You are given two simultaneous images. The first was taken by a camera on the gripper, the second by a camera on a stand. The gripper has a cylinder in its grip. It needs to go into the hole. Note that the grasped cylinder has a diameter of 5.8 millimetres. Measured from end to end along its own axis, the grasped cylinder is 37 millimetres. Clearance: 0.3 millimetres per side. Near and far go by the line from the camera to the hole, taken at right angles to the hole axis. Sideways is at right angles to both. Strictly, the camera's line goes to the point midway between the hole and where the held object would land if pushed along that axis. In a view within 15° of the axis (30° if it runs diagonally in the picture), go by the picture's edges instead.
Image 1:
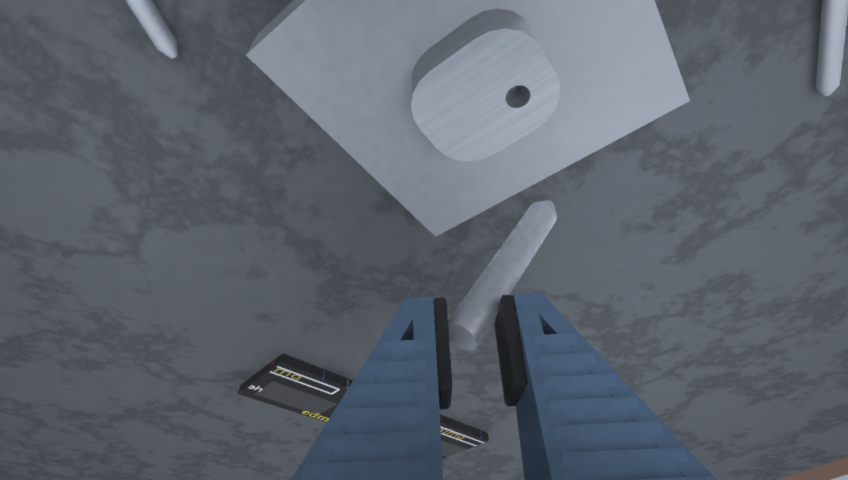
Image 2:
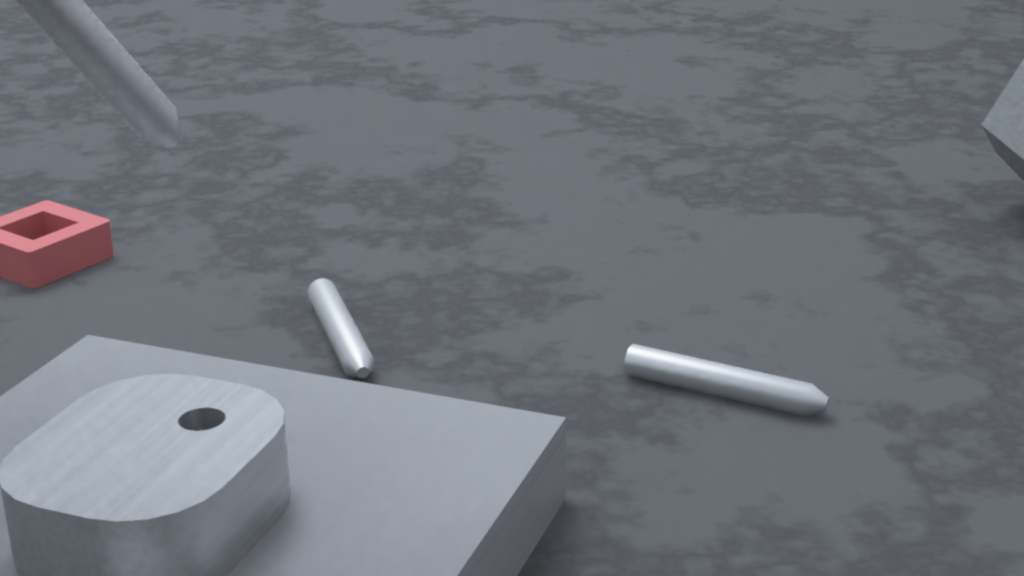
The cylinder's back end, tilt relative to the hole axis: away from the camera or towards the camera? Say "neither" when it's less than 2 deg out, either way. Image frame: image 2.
Towards
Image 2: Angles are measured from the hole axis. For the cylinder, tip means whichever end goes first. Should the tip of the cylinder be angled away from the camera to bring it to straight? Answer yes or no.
no
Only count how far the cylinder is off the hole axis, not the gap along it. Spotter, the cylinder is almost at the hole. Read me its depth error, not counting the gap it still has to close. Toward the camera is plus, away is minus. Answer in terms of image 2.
+1.8 mm
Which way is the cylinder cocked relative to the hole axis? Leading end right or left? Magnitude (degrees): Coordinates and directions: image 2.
31.8 deg right
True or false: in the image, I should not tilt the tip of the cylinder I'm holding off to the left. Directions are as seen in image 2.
False
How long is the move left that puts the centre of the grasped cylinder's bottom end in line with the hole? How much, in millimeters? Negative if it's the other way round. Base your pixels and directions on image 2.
0.4
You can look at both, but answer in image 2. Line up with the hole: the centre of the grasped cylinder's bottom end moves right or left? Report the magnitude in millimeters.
0.4 mm left
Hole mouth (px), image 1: (518, 96)
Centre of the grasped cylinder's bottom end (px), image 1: (548, 204)
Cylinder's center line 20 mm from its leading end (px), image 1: (506, 267)
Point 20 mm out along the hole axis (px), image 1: (532, 140)
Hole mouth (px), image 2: (201, 419)
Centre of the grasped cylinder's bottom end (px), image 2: (174, 141)
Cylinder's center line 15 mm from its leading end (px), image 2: (96, 53)
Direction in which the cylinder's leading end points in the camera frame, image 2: [0.48, 0.64, 0.60]
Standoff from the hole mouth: 40.4 mm
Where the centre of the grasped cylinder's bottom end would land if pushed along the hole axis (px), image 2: (205, 425)
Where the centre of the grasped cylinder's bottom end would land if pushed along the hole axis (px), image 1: (516, 103)
